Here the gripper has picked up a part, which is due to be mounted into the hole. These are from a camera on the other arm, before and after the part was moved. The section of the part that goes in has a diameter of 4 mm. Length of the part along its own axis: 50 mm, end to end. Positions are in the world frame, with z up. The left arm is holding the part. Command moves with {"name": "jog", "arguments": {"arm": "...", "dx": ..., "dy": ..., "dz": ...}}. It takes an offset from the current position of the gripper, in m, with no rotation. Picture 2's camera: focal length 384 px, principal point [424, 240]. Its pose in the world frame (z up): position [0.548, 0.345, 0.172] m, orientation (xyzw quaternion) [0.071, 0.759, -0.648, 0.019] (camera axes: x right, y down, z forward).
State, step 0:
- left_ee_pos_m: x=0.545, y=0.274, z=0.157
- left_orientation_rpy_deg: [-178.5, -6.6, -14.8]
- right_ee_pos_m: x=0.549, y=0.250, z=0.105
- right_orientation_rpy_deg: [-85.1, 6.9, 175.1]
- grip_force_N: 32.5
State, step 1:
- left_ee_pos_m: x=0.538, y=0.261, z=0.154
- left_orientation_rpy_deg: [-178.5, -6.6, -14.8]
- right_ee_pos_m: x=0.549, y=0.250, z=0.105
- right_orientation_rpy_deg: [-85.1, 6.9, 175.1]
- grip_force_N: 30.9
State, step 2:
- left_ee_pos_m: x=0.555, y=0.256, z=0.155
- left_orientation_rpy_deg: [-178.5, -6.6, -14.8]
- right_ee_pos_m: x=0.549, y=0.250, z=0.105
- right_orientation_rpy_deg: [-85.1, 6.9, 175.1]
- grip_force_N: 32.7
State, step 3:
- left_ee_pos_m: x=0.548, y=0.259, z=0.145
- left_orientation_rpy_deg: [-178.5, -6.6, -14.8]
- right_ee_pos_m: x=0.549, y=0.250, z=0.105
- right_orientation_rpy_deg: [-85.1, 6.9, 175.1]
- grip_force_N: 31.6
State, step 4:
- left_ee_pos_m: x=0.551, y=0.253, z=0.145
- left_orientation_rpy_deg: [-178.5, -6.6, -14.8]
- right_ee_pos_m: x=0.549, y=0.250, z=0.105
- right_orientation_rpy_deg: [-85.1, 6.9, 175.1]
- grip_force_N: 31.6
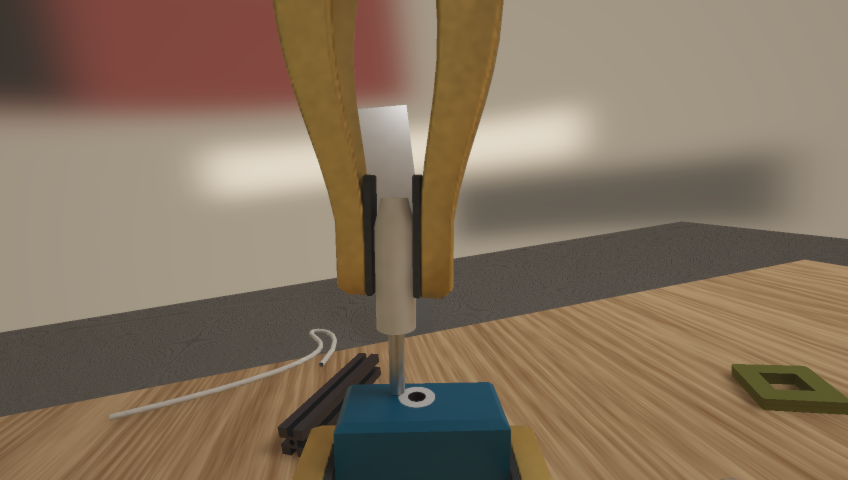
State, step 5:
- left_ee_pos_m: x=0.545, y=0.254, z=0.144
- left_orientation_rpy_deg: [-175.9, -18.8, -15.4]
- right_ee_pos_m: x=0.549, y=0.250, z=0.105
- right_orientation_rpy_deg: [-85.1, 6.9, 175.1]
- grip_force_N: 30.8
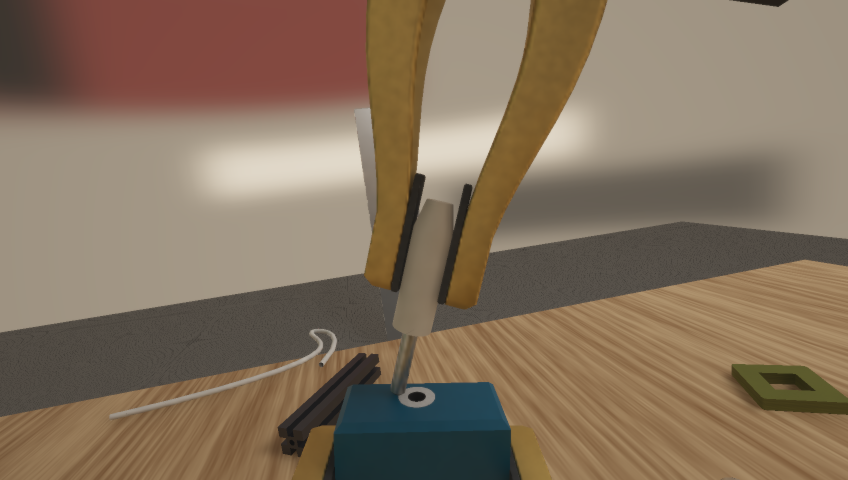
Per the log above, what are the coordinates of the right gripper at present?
x=0.549, y=0.250, z=0.105
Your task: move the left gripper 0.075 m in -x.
{"name": "jog", "arguments": {"arm": "left", "dx": -0.075, "dy": 0.000, "dz": 0.000}}
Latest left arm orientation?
[-175.9, -18.8, -15.4]
